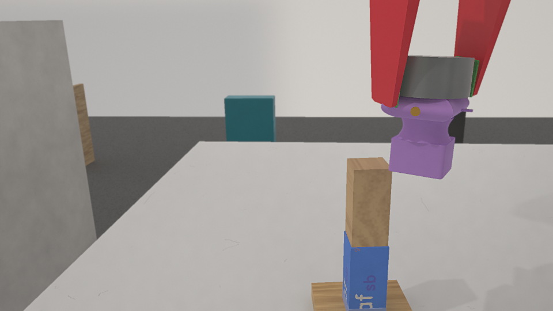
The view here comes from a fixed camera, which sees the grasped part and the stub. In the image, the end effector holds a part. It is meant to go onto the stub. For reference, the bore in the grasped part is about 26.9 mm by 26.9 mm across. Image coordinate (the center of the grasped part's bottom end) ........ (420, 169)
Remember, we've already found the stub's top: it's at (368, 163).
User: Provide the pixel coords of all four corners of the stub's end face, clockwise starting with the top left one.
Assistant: (346, 158), (382, 157), (392, 168), (353, 169)

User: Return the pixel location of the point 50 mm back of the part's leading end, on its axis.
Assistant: (429, 87)

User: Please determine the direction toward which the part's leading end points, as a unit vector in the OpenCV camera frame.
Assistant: [-0.03, 0.97, 0.24]

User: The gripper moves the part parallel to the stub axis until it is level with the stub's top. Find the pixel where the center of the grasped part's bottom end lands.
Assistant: (420, 174)

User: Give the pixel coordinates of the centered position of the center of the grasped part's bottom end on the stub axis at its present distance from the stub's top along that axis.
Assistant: (368, 158)

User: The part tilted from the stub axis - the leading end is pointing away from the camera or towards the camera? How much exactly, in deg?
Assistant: towards, 4°

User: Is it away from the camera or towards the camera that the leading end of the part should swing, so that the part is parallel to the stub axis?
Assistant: away

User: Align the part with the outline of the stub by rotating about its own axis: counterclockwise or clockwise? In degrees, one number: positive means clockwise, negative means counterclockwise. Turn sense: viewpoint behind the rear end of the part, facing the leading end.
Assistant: -32

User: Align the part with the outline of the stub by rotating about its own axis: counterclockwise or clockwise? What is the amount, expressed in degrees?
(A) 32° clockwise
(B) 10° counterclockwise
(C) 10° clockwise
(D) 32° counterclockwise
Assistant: D

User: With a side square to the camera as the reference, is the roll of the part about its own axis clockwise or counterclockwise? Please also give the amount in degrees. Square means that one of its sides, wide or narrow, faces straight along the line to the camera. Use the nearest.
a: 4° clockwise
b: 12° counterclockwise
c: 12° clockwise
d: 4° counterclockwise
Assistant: c

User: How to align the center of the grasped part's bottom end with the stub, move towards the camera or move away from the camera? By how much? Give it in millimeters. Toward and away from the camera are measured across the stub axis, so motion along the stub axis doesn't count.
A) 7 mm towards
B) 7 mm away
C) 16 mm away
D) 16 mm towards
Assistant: C

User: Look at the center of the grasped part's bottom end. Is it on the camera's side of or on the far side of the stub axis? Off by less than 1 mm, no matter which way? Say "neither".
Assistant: camera's side

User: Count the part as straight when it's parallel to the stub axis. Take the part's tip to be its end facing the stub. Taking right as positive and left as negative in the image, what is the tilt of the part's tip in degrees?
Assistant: -2°

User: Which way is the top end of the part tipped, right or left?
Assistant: It's tipped right.

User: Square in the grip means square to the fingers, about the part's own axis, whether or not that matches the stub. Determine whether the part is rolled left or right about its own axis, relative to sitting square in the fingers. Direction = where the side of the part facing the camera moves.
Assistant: right
